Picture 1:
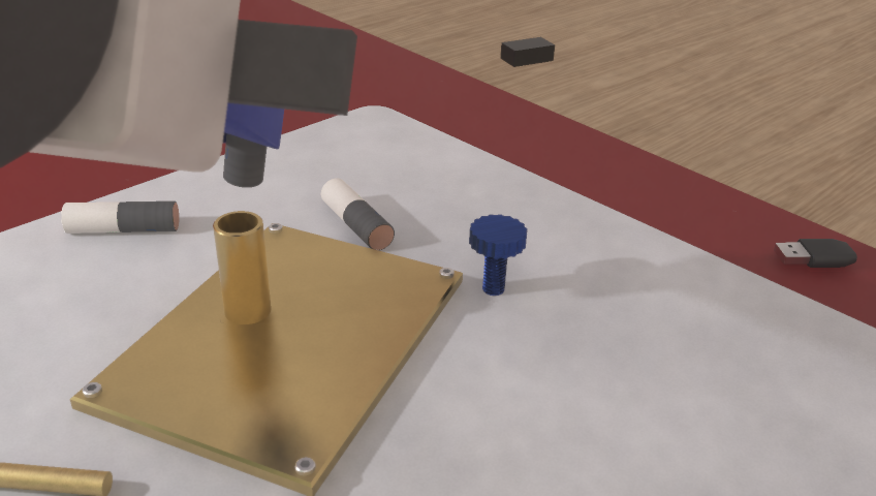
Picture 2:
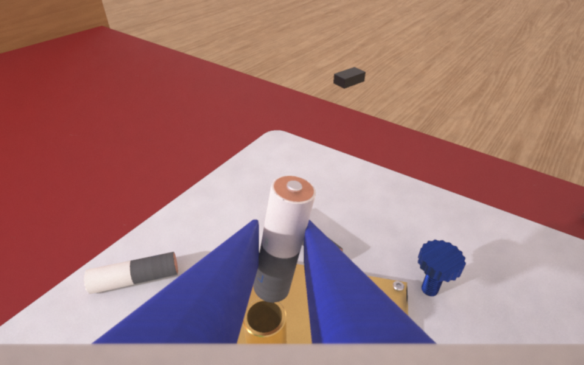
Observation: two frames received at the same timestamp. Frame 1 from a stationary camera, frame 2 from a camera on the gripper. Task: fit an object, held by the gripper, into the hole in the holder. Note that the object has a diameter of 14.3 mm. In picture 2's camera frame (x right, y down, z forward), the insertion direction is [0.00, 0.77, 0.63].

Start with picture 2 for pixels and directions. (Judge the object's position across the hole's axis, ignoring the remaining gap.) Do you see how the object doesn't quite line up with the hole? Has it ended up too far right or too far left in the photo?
It's ended up too far right.
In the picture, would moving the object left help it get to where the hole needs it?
Yes
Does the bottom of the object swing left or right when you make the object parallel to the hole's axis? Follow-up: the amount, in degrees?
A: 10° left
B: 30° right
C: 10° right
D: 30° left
C
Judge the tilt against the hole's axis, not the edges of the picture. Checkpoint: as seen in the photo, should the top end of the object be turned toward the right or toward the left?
left
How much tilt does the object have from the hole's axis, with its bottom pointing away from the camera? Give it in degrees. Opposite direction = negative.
-2
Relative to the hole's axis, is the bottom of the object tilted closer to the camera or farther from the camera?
closer
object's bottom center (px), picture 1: (243, 178)
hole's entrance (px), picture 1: (238, 222)
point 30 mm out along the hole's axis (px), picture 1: (229, 150)
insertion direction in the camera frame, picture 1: [-0.03, 0.84, 0.54]
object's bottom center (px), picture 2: (271, 287)
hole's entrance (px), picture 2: (264, 316)
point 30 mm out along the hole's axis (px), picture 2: (261, 271)
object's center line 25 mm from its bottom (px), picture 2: (281, 243)
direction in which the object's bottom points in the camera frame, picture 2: [-0.17, 0.79, 0.59]
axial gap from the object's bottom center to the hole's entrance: 0.0188 m
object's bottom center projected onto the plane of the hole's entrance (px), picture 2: (272, 314)
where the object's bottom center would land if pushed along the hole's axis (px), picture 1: (247, 222)
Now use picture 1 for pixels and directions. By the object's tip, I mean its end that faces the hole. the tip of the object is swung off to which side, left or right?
left
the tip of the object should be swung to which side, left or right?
right
